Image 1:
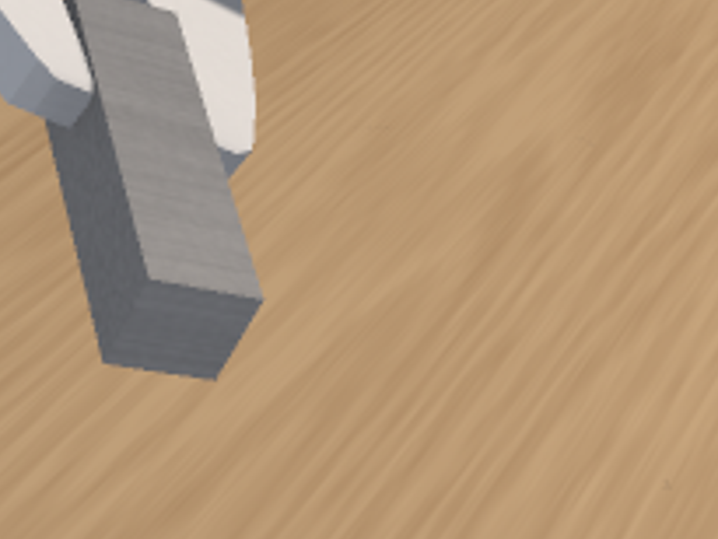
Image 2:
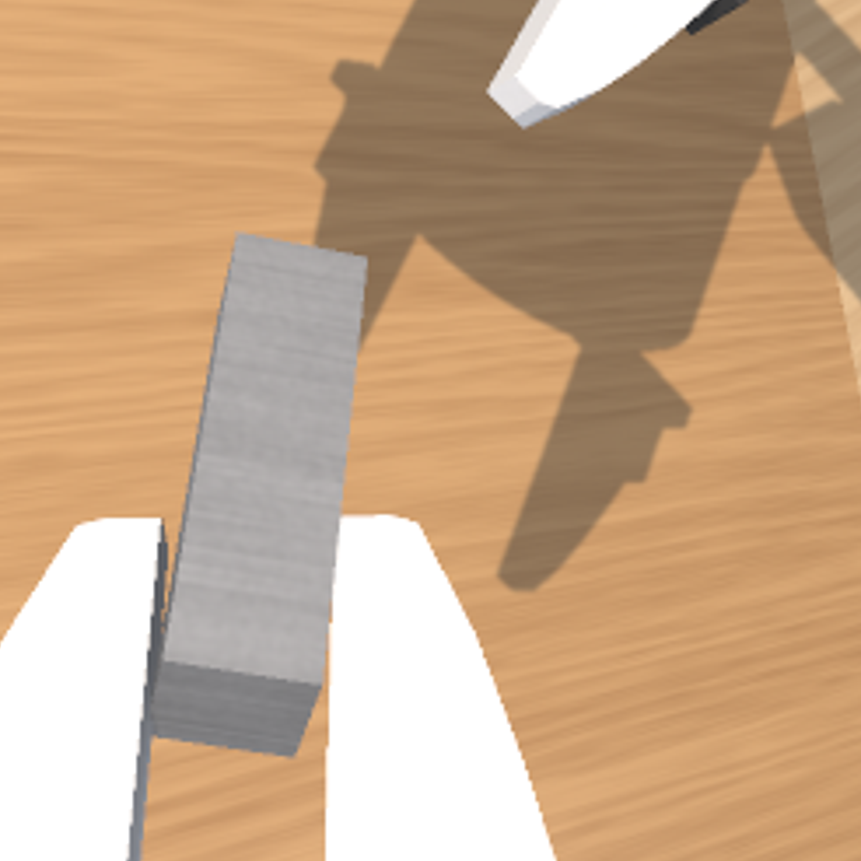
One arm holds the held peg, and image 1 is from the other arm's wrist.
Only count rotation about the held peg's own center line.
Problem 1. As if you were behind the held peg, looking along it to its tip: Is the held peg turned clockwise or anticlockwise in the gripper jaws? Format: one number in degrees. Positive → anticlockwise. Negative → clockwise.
-13
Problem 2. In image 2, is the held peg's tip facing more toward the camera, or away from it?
Away
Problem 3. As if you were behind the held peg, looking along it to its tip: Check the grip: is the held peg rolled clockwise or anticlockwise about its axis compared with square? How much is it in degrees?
Clockwise, 13 deg
